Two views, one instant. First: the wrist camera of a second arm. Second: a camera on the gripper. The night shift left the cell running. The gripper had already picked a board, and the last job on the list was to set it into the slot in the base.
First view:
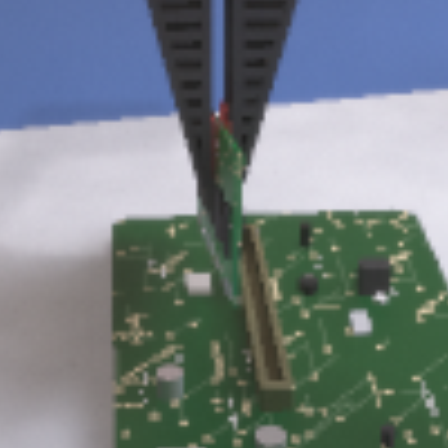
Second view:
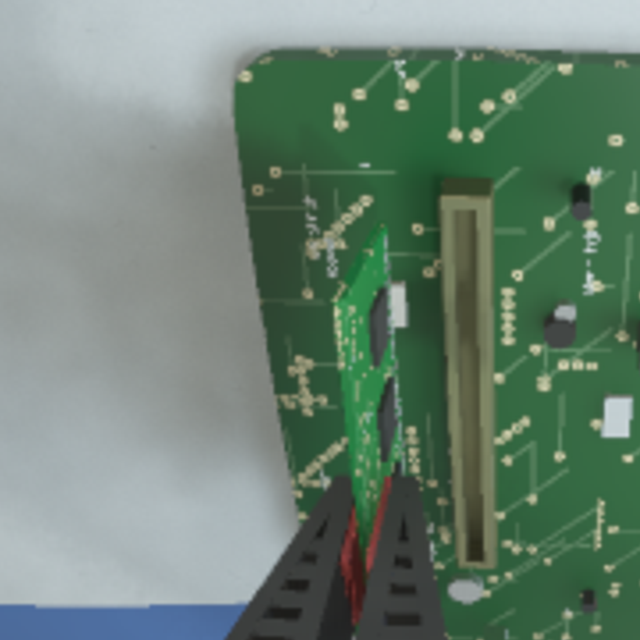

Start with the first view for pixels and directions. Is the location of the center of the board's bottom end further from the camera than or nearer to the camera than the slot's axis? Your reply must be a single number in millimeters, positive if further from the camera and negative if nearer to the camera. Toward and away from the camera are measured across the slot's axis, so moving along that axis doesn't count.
-0.4
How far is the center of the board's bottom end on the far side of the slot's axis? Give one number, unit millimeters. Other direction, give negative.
-0.4
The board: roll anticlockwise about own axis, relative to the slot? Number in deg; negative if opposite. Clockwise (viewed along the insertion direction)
2
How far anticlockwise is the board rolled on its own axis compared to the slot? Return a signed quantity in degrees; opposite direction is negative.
2
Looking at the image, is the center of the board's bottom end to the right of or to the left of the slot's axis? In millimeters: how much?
left, 10.8 mm
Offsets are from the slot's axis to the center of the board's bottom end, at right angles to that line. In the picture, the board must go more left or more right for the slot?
More right
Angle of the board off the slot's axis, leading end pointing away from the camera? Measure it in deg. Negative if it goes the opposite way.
-13
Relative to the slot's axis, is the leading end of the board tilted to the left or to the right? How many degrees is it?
left, 1°
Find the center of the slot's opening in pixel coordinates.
[258, 295]
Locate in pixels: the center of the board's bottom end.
[215, 260]
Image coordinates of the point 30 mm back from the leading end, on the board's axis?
[218, 142]
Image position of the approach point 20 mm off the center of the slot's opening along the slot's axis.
[260, 226]
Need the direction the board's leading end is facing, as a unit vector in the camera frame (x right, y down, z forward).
[-0.05, 0.96, 0.29]
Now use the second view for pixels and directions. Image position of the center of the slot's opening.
[469, 411]
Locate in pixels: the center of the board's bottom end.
[398, 445]
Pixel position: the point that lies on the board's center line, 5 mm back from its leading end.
[394, 460]
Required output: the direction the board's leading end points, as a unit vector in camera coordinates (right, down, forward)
[-0.05, -0.35, 0.94]
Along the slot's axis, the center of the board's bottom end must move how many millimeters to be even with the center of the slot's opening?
10.3 mm
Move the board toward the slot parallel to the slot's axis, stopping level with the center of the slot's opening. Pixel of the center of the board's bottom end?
[406, 406]
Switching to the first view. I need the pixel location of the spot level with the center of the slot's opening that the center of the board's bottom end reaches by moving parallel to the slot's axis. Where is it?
[215, 296]
